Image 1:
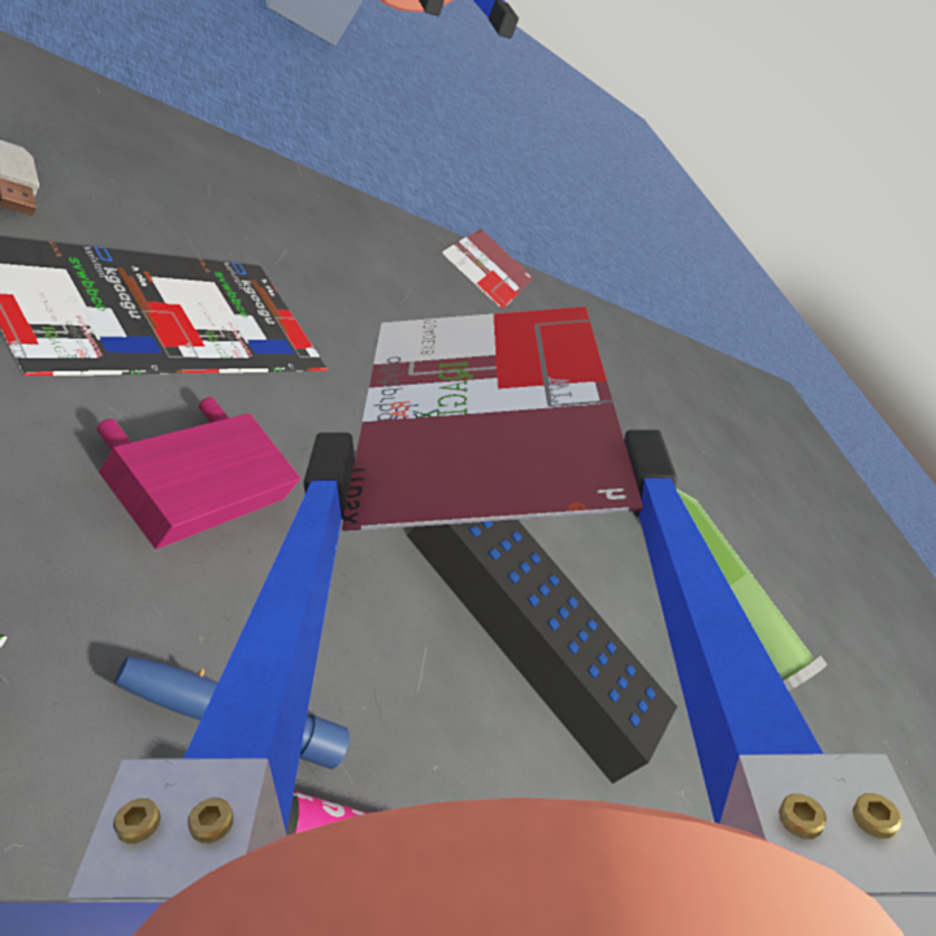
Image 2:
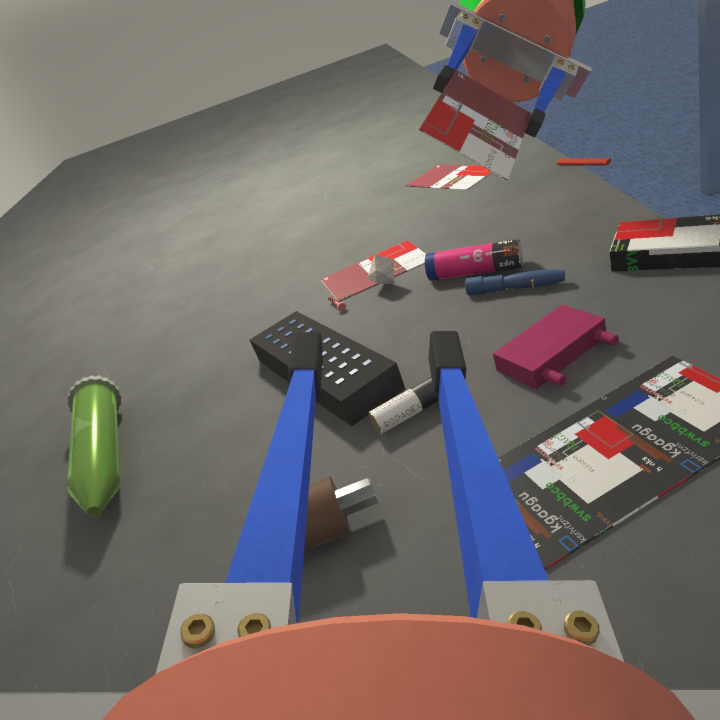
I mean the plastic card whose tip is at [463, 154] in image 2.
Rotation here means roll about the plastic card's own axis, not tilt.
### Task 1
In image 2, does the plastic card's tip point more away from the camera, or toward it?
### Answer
Toward
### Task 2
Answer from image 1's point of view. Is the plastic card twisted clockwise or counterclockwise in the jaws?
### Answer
Counterclockwise
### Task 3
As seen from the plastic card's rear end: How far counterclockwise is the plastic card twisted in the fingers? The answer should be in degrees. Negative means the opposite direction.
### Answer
4
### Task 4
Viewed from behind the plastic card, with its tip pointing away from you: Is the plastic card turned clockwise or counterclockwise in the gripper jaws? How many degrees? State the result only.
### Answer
Counterclockwise, 4 deg
